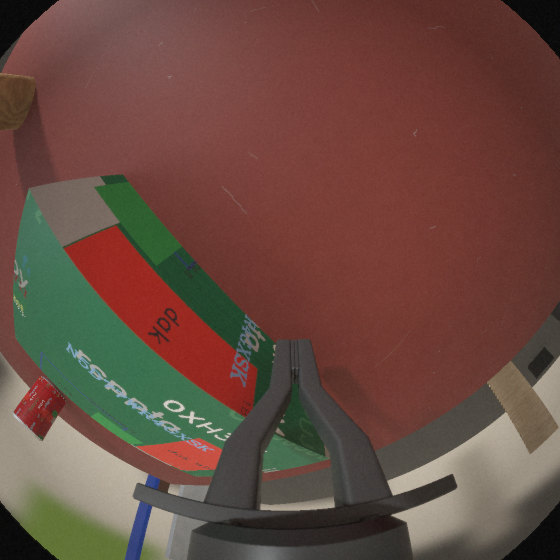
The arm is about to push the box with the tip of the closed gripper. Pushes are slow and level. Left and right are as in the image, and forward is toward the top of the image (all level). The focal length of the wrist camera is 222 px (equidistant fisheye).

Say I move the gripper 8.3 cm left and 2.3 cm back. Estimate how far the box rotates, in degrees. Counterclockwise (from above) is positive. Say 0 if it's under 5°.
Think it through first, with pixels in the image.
The push goes from [293, 347] to [160, 366].
In the image, it goes mostly left.
The center of mass is at [149, 377]. Projected to the push's height, it's at [153, 370].
The push's line passes through the center of mass.
Pushing left, through the center of mass, slides it with almost no turn.
Answer: 0
